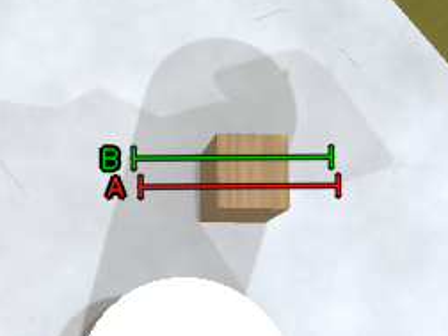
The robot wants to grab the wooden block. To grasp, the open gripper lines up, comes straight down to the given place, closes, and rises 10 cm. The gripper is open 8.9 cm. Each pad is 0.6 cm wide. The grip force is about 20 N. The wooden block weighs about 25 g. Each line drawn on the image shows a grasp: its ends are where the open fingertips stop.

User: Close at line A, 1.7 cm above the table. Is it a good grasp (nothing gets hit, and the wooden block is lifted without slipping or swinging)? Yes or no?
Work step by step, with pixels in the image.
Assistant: Open fingertips: [140, 187] and [338, 185]
Way in: clear.
The fingers overlap it by 2.6 cm from their tips.
Width at the pads: 2.9 cm
Once gripped, the pads press on it head-on.
Weight: about 25 g
Center of mass: [241, 180], 0.2 cm horizontally from the middle of where it's gripped
The pads can hold that.
Answer: Yes
